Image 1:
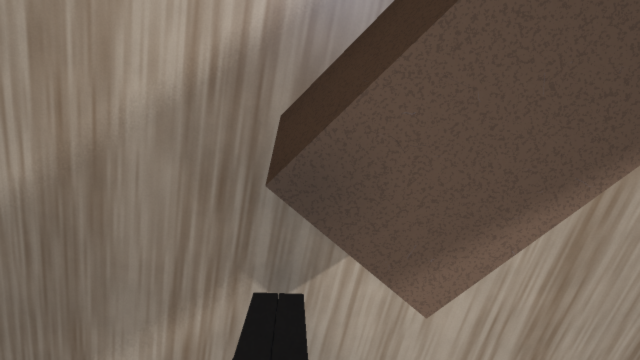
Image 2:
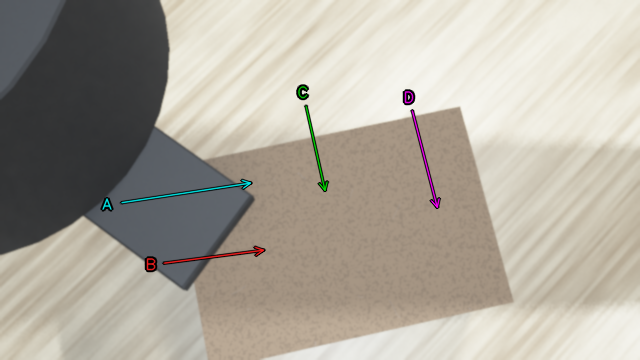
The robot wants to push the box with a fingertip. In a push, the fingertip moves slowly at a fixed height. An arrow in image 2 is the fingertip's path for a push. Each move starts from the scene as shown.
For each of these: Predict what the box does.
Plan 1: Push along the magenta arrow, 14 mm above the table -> It slides, and turns clockwise by about 30° (seen from above).
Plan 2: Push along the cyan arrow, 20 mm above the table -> It slides, and turns clockwise by about 15° (seen from above).
